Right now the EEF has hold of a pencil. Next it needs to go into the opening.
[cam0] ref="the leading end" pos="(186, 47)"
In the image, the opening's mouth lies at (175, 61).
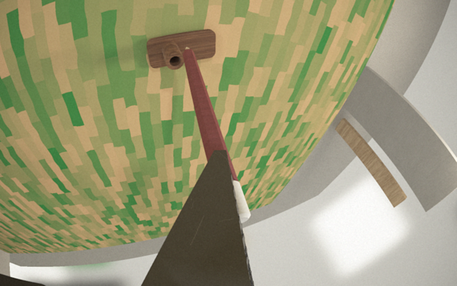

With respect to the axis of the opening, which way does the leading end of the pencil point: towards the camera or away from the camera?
Away
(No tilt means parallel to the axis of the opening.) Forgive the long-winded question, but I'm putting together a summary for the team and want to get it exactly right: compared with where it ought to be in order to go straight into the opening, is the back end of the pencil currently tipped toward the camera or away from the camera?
Toward
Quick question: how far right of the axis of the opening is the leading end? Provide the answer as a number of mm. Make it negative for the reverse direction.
+13.8
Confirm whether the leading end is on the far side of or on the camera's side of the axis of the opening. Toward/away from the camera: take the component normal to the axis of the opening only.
Camera's side
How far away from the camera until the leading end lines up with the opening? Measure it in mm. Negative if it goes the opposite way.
+7.0
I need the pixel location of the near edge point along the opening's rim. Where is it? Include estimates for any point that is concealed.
(172, 57)
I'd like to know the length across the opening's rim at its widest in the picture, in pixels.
11 px
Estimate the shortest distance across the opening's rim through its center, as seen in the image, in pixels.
10 px
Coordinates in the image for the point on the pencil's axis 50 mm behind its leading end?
(194, 76)
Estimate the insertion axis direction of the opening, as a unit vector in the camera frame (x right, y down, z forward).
[-0.38, -0.72, 0.58]
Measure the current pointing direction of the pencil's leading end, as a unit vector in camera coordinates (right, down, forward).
[-0.27, -0.74, 0.61]
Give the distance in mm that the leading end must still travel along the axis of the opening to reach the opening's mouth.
0.2 mm
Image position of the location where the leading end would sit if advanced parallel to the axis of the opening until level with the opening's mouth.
(186, 47)
